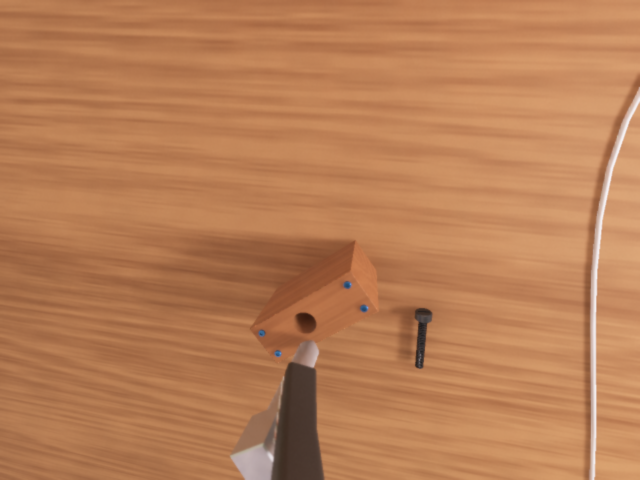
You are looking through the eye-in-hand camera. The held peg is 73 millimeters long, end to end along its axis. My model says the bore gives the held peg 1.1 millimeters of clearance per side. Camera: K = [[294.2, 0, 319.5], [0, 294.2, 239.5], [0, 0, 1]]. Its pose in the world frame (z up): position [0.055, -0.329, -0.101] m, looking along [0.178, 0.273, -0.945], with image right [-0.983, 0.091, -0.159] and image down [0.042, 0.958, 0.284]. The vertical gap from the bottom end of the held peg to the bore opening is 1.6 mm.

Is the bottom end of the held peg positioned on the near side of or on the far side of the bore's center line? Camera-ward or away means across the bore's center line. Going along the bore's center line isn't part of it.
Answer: far side
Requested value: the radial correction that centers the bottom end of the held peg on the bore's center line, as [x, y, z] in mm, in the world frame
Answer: [2.8, -12.2, 0.0]
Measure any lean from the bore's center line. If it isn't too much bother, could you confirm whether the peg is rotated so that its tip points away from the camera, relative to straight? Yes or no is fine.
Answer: Yes
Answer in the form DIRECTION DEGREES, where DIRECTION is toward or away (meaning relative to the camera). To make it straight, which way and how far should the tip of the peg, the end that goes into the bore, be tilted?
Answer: toward 4
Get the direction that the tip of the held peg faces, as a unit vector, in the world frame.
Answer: [-0.03, 0.10, -0.99]
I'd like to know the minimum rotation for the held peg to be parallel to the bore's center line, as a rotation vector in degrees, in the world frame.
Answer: [-6, -2, 0]
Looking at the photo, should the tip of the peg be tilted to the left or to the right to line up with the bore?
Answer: To the left.
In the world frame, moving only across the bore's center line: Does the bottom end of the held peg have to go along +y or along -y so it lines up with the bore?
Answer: -y
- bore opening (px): [304, 323]
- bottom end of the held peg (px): [311, 344]
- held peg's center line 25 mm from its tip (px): [299, 372]
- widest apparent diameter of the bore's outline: 24 px
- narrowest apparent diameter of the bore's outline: 21 px
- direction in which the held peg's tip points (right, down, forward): [0.20, -0.19, 0.96]
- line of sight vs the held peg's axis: 33°
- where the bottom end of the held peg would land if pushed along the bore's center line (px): [311, 342]
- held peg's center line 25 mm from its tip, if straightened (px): [301, 377]
